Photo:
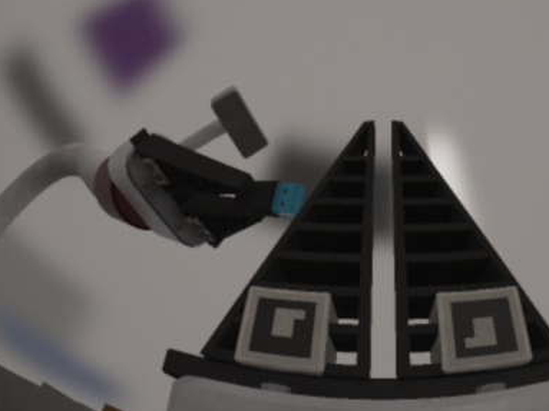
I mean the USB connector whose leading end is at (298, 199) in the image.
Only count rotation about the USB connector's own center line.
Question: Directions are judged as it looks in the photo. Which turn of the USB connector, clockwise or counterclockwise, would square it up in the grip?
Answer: clockwise
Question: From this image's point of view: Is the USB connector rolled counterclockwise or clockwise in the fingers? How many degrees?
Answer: counterclockwise, 27°
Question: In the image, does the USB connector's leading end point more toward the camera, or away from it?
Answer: toward
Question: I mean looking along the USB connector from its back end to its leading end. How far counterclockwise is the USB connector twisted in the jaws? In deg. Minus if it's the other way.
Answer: -27
